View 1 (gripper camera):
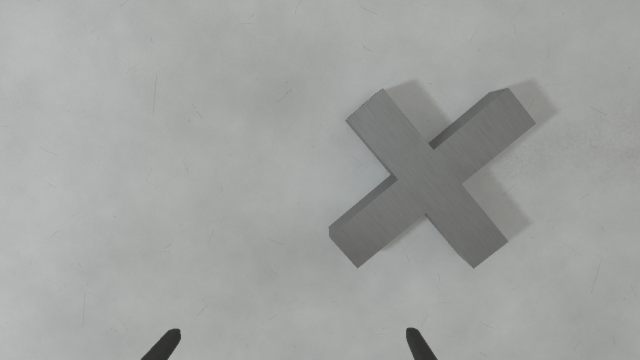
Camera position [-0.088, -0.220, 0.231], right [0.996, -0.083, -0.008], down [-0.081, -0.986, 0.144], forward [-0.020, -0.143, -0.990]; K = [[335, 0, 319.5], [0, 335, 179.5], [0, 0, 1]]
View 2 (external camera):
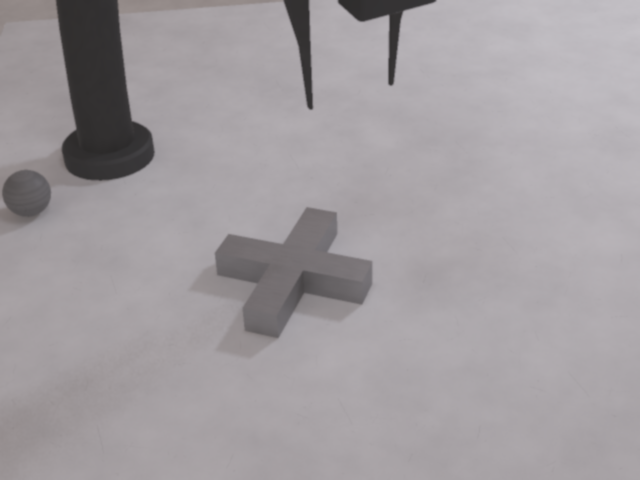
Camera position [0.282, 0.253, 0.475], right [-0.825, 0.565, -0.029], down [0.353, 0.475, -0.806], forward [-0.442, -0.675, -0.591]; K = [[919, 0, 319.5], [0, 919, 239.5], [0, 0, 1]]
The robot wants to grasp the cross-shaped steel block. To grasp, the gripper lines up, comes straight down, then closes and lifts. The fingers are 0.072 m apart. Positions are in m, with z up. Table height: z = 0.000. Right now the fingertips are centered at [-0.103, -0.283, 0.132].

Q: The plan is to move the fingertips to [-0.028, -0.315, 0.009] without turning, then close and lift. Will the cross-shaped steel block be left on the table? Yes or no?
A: Yes

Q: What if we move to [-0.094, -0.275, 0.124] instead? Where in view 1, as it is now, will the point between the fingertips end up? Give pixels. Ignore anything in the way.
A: [320, 295]
